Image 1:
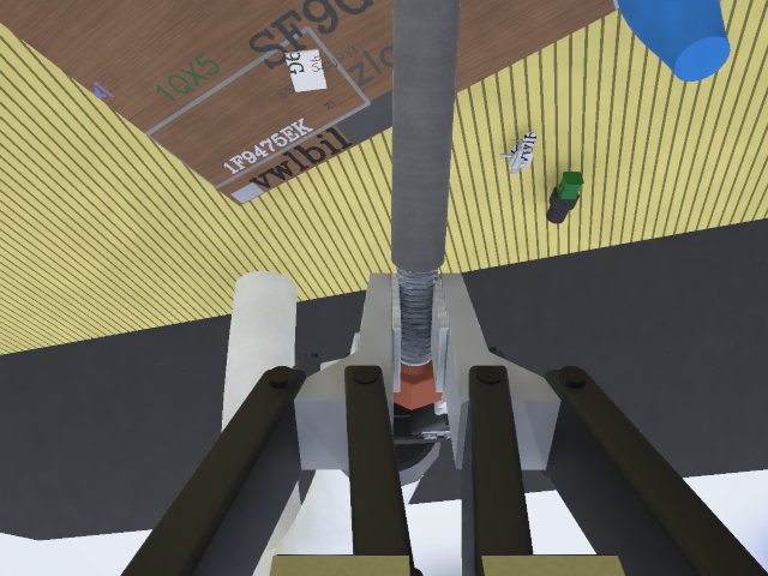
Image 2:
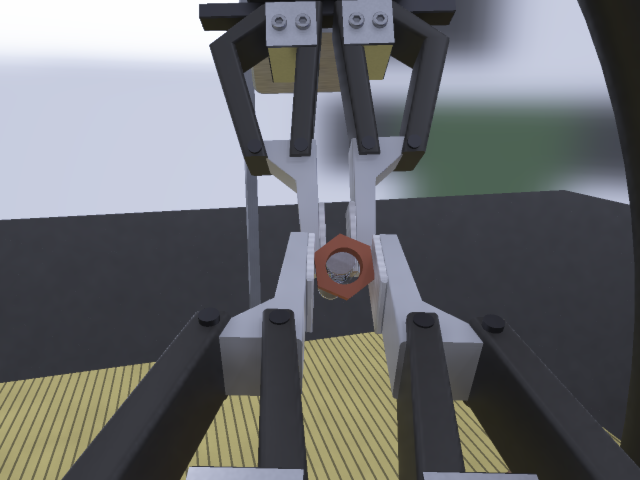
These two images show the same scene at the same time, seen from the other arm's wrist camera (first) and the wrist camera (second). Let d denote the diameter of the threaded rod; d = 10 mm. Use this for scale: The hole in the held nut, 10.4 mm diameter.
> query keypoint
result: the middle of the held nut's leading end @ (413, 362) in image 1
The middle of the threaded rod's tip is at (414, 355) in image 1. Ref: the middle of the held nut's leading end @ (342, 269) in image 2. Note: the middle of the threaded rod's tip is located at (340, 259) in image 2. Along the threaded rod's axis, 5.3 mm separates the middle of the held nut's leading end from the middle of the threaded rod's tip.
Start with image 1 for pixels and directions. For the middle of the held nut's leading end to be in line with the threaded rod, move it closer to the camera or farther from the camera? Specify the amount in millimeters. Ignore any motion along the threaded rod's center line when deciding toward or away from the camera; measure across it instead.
3.7 mm closer
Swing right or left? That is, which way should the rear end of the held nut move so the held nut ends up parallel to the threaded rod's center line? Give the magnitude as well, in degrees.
0°
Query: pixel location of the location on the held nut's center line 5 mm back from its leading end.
(412, 377)
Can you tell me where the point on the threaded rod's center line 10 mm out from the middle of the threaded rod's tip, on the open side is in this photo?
(413, 385)
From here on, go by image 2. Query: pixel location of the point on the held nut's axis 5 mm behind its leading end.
(343, 267)
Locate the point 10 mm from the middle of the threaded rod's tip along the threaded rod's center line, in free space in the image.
(342, 254)
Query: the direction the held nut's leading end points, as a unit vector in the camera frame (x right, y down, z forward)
[-0.01, 0.18, 0.98]
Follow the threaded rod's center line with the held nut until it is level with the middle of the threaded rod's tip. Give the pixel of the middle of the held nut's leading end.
(341, 271)
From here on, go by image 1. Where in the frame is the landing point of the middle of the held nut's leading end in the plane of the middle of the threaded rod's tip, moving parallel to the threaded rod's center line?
(413, 346)
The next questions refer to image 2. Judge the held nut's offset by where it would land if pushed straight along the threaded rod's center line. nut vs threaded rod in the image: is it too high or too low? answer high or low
low
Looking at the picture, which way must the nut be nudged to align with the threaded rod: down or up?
Up
